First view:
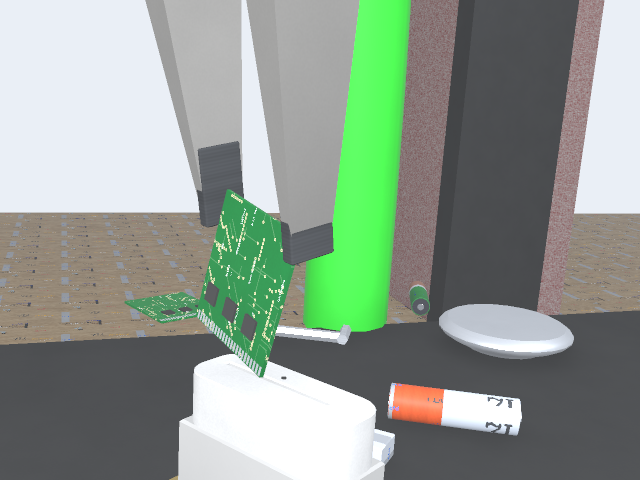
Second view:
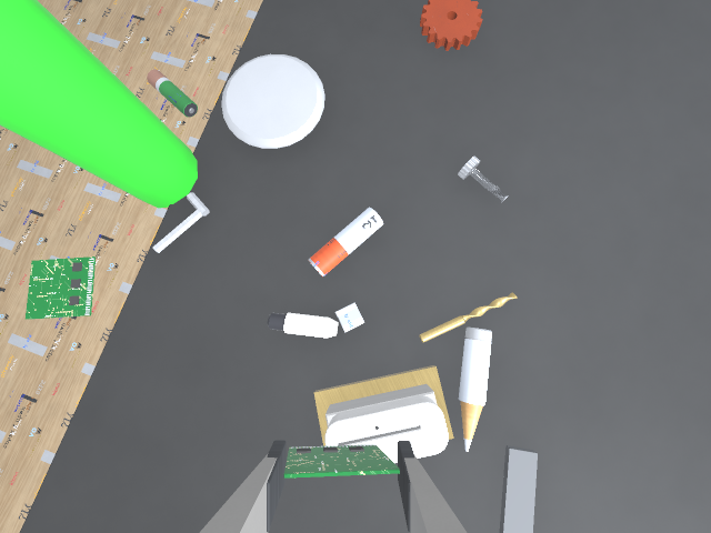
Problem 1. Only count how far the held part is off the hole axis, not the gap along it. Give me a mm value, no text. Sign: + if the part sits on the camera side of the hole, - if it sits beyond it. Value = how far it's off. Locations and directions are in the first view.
-19
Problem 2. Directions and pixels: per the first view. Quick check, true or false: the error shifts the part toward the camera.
False
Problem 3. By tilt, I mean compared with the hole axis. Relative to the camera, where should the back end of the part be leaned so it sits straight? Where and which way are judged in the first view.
Away from the camera
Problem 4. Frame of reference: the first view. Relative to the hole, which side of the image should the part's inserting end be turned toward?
Right
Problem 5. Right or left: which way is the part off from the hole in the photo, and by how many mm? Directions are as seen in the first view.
Left, 18 mm
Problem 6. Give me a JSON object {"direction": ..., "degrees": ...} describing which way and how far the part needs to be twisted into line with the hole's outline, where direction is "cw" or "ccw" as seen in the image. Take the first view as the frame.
{"direction": "ccw", "degrees": 12.3}
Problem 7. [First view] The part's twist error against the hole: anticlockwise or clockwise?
The twist error is clockwise.
